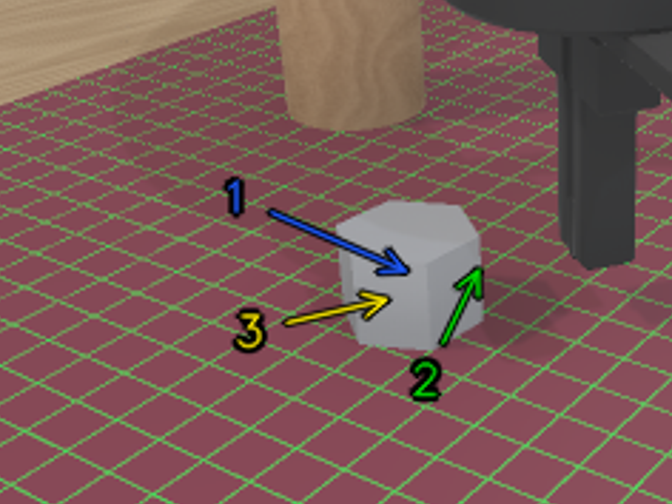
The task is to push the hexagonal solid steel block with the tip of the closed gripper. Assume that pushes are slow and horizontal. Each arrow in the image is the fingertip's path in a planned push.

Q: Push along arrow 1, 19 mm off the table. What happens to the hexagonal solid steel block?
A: It slides, and turns counterclockwise by about 55° (seen from above).
